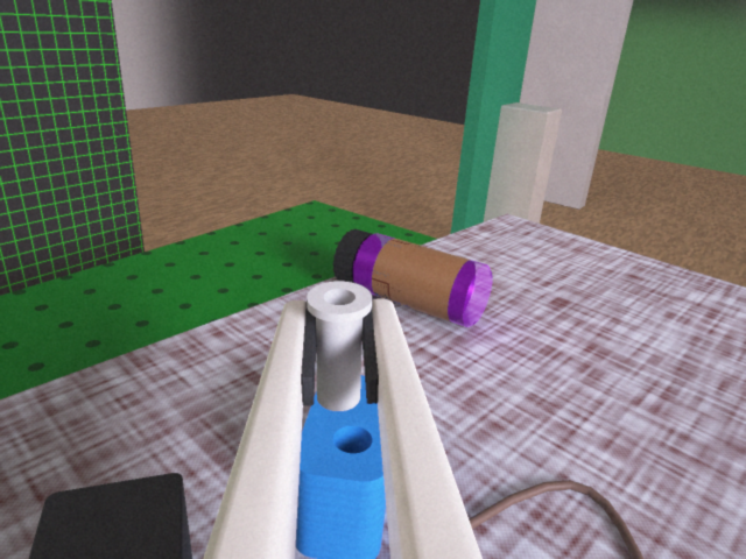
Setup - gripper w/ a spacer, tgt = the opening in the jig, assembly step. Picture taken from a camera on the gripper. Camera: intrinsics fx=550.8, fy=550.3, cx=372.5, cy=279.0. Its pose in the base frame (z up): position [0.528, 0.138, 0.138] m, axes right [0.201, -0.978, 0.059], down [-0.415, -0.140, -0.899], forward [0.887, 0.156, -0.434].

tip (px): (338, 396)
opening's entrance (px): (352, 439)
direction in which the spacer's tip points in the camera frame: [-0.04, 0.88, 0.48]

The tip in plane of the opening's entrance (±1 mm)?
no
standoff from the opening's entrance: 24.2 mm
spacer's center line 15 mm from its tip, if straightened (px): (340, 343)
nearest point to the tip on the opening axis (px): (356, 367)
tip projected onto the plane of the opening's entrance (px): (335, 472)

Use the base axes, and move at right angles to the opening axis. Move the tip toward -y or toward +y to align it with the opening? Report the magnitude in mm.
1.5 mm -y

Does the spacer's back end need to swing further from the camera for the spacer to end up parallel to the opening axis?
yes

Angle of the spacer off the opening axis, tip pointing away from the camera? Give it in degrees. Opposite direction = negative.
3

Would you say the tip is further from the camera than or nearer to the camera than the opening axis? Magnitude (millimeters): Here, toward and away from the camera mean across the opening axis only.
12.4 mm nearer

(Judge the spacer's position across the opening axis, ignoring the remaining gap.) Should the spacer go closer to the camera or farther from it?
Farther

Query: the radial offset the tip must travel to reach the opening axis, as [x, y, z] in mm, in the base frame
[13.0, -1.5, 0.0]

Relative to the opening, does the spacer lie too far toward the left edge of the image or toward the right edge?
It lies too far toward the left edge.

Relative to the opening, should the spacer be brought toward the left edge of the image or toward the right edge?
It should be brought toward the right edge.

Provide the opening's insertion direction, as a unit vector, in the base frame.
[0.00, 0.00, -1.00]
